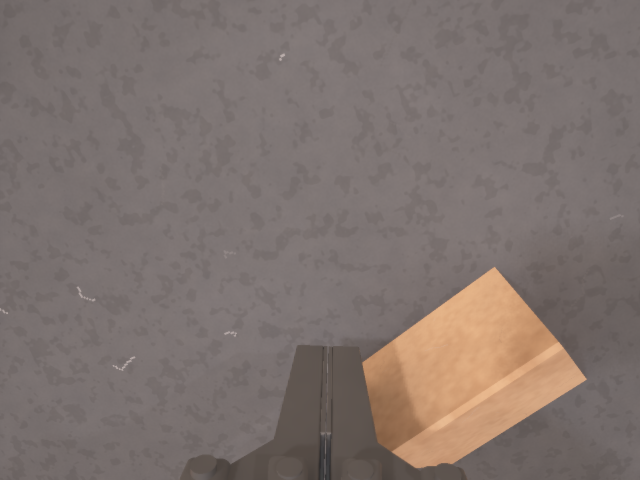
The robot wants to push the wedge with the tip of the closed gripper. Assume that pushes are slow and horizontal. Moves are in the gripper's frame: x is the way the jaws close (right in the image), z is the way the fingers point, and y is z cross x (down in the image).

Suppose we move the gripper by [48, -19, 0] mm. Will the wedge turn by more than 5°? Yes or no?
Yes

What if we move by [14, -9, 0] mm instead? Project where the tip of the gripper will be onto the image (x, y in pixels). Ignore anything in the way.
[382, 344]

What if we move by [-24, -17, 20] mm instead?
[250, 281]
